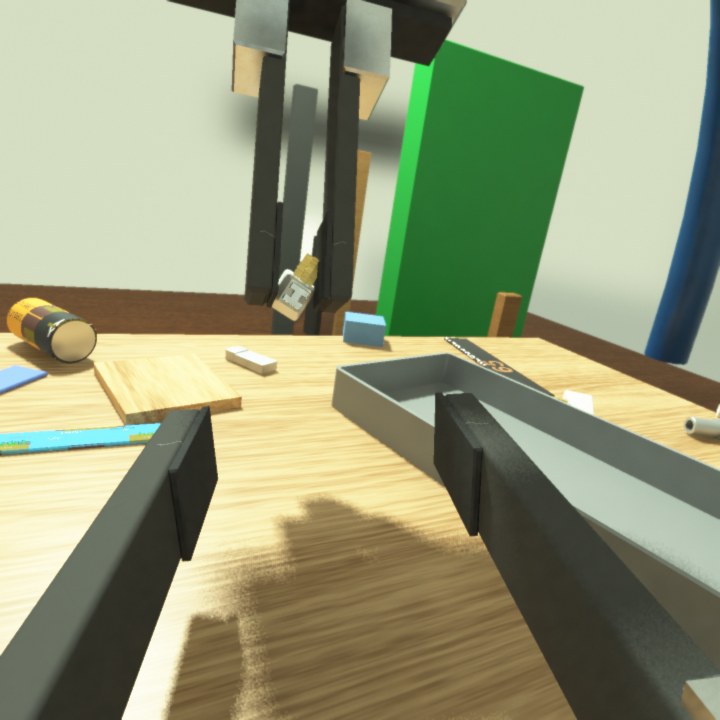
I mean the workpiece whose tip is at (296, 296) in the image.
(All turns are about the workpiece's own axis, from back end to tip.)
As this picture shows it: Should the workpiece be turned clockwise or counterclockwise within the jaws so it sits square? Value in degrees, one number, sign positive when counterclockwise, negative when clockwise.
28

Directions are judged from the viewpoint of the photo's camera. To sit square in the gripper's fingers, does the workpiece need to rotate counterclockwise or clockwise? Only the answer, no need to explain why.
Counterclockwise

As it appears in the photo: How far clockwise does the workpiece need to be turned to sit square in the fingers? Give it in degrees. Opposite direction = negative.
-28
